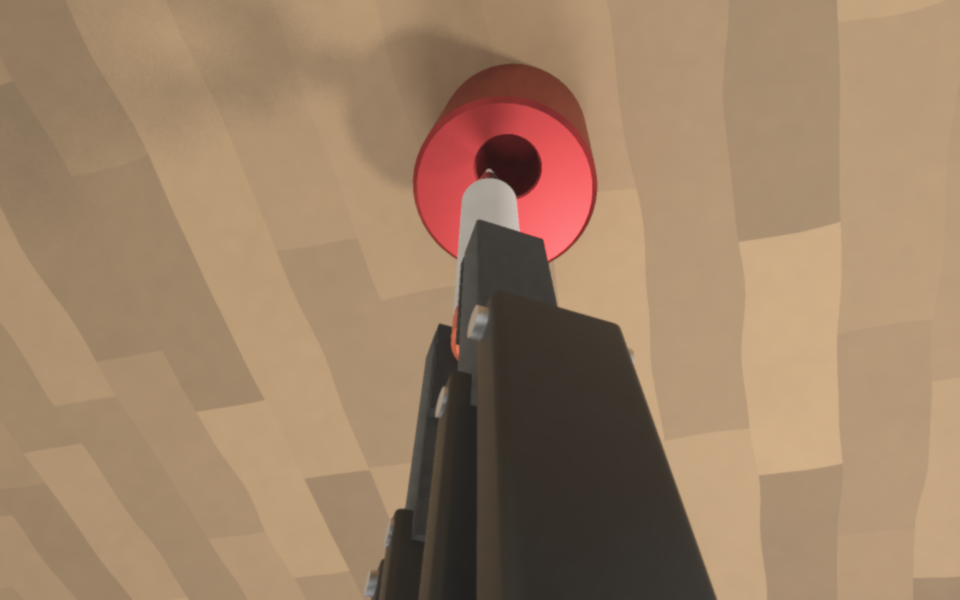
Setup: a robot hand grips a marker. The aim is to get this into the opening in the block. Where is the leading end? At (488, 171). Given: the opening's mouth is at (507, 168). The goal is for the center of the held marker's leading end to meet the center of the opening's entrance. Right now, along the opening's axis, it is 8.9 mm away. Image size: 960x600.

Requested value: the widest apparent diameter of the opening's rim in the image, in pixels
64 px
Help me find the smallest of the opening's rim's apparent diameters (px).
62 px
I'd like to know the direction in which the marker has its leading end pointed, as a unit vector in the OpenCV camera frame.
[0.01, -0.54, 0.84]
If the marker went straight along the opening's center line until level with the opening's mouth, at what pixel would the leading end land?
(490, 163)
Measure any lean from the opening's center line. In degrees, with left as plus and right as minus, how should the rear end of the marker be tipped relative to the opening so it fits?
+5°
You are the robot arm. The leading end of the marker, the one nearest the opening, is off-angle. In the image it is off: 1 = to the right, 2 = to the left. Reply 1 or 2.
2
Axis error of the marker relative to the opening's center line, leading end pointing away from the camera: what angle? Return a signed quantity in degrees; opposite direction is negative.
-3
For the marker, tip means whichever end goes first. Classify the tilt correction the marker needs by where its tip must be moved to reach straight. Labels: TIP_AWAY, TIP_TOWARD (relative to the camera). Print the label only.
TIP_AWAY
